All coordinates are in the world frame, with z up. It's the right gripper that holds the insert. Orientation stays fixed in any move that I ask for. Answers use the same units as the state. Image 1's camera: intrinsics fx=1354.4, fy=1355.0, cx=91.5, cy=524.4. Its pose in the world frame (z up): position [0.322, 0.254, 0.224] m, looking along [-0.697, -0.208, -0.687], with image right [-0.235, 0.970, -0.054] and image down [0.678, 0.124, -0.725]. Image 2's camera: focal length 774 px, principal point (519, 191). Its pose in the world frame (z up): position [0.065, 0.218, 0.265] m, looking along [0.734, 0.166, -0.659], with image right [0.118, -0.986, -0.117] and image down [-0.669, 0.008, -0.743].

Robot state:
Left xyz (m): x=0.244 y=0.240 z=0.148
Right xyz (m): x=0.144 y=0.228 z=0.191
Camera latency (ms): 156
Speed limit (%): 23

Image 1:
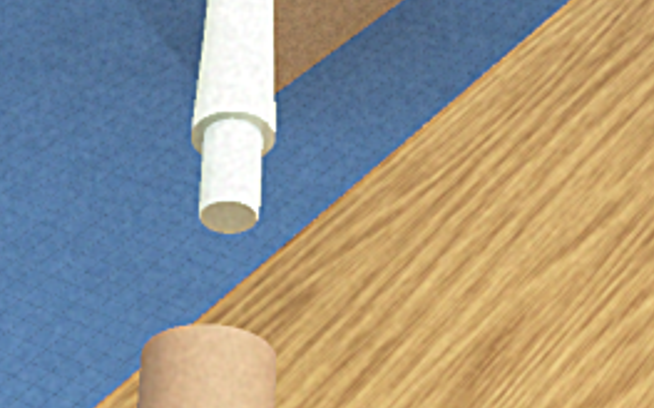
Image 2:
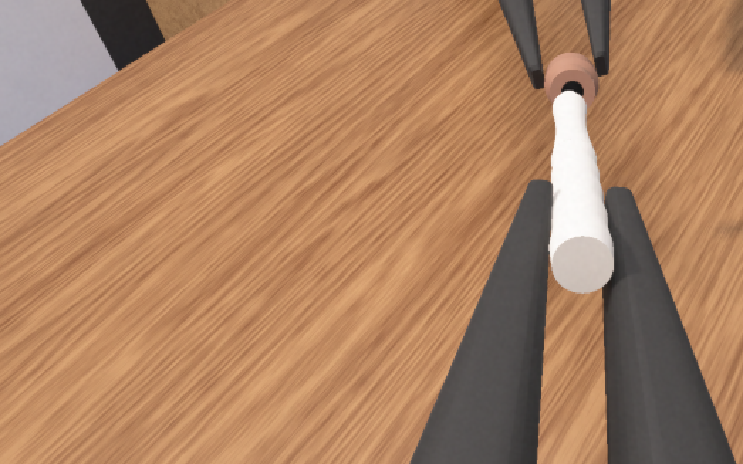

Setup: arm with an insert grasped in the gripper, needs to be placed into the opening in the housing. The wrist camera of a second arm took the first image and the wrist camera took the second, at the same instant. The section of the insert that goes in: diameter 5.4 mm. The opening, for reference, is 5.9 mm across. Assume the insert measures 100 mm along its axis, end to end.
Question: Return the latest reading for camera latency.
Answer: 156 ms
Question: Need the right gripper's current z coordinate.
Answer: 0.191 m
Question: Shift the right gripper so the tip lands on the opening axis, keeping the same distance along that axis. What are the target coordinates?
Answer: x=0.144 y=0.227 z=0.191
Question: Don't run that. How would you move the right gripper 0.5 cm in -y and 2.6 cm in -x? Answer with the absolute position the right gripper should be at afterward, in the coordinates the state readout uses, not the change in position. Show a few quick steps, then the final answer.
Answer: Now at x=0.144 y=0.228 z=0.191
Move by x=-0.026 y=-0.005 z=0.000
x: 0.144 - 0.026 = 0.118
y: 0.228 - 0.005 = 0.223
z: 0.191 + 0.000 = 0.191
Answer: x=0.118 y=0.223 z=0.191
